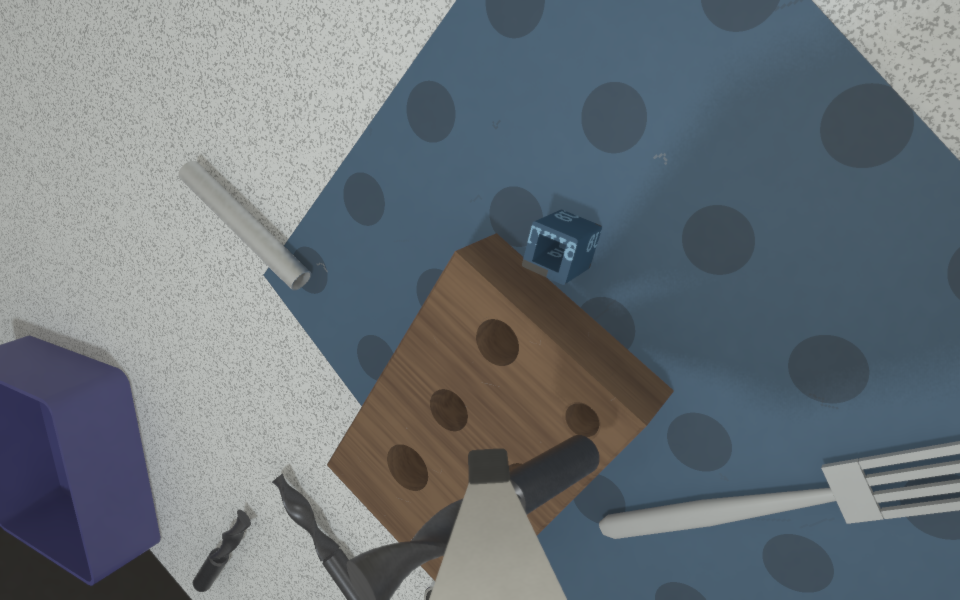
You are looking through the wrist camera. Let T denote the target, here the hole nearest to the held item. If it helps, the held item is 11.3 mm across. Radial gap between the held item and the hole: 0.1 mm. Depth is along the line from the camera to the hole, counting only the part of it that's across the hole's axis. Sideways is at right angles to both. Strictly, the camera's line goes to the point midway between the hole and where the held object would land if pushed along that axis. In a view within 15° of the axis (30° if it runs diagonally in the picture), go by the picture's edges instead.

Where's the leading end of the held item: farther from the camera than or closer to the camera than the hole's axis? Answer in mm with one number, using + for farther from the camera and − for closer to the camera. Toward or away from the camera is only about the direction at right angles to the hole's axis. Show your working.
Leading end at (584, 452), hole at (581, 421)
Gap along the axis ≈ 16.9 mm
Pushed straight in, it lands at (607, 426)
Its miss has a component of 13.8 px closer to the camera
Scale that way ≈ 2.62 px/mm
Offset = 13.8 / 2.62 = 5.3 mm
Final answer: -5.3
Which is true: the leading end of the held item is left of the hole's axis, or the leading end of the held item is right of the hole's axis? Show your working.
Leading end at (584, 452), hole at (581, 421)
Gap along the axis ≈ 16.9 mm
Pushed straight in, it lands at (607, 426)
Its miss has a component of 23.0 px right
Scale that way ≈ 3.34 px/mm
Offset = 23.0 / 3.34 = 6.9 mm
Final answer: Right
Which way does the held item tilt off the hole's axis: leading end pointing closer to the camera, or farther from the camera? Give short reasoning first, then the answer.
If it were straight, the held item would be seen about 38° from end-on
It's seen about 37° from end-on
Its rear end leans 38 - 37 = 1° closer to the camera, so its leading end points farther from the camera
Final answer: Farther
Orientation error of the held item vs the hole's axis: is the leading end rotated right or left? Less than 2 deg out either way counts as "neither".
Right
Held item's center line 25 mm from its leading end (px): (533, 483)
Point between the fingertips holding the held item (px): (490, 501)
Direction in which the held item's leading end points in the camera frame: [0.63, -0.15, 0.76]
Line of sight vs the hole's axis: 37 deg
